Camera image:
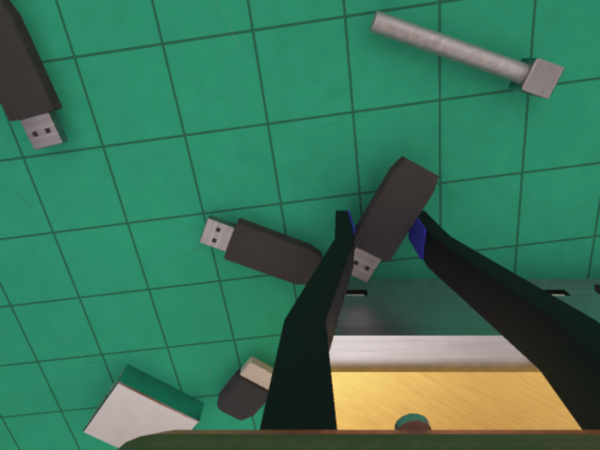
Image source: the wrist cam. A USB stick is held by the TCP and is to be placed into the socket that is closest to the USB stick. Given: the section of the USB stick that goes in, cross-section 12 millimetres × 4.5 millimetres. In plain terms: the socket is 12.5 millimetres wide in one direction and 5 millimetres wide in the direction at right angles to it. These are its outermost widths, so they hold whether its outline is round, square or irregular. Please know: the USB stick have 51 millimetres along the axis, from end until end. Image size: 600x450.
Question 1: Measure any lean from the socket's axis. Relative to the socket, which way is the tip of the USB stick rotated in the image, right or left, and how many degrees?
Left, 26.5 degrees

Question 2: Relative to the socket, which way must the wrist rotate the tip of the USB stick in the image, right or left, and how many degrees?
Right, 26.5 degrees

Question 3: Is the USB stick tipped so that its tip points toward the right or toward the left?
Its tip points toward the left.

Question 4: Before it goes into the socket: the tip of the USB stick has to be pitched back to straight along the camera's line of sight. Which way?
Away from the lens

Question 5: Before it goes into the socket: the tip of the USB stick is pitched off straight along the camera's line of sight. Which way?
Toward the lens

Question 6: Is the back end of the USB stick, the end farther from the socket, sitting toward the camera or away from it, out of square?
Away from it
